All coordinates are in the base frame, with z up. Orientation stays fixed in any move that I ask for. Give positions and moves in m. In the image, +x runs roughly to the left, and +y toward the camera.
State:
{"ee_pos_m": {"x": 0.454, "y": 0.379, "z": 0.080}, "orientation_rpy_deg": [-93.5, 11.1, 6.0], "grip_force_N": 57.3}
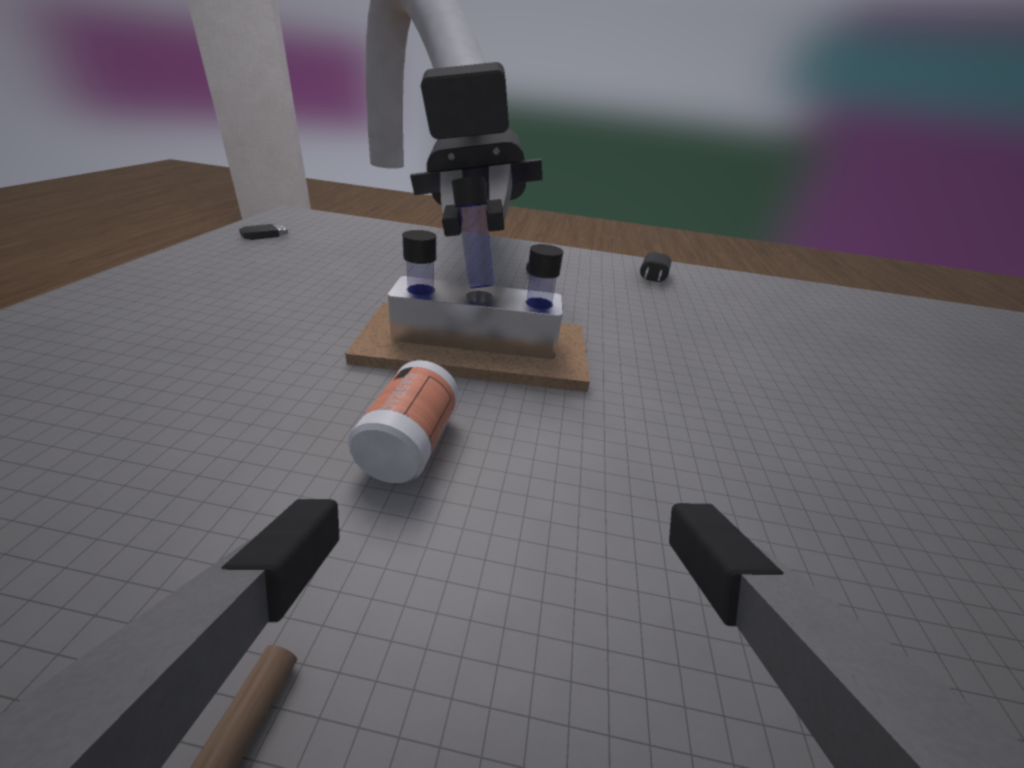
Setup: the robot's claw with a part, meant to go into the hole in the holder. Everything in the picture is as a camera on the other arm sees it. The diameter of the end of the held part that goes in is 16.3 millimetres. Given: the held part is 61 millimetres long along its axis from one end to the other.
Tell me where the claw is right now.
{"x": 0.454, "y": 0.379, "z": 0.080}
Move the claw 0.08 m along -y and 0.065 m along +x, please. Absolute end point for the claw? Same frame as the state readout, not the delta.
{"x": 0.519, "y": 0.299, "z": 0.080}
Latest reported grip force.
57.3 N
